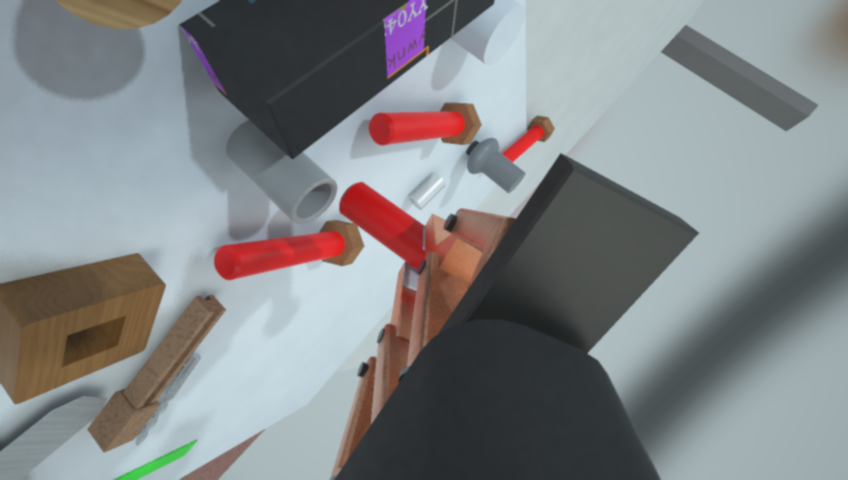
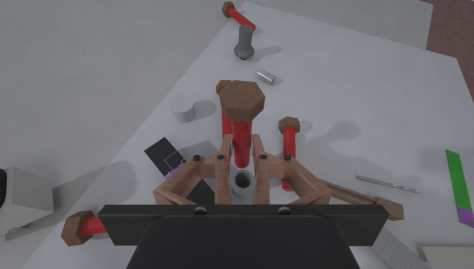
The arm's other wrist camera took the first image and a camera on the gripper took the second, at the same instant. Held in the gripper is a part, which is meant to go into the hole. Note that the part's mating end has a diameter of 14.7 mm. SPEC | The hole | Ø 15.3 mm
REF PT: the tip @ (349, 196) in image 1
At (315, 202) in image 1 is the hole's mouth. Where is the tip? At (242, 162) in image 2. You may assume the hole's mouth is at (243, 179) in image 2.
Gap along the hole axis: 0.8 mm
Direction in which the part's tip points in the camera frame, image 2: [0.01, 0.58, 0.81]
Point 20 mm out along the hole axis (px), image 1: (355, 240)
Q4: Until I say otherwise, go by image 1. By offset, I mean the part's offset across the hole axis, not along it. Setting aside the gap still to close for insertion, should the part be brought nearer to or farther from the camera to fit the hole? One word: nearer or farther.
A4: nearer
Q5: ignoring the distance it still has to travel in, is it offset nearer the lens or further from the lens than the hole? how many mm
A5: further from the lens, 13.7 mm
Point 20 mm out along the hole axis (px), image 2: (245, 172)
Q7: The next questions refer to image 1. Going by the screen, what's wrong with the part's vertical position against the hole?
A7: It's high
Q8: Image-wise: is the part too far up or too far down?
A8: Too far up
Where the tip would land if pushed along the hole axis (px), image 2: (242, 162)
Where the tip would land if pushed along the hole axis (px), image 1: (348, 194)
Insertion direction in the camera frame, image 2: [-0.07, 0.51, 0.85]
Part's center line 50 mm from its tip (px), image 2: (241, 131)
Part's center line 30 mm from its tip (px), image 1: (412, 241)
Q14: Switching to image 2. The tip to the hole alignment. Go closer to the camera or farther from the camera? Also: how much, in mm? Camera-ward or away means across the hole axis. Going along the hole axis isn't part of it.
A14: Closer, 16.2 mm
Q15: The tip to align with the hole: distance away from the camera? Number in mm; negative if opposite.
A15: -16.2
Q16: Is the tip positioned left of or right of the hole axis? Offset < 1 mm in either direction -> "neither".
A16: Left
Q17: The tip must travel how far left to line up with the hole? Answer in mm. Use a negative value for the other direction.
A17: -5.0
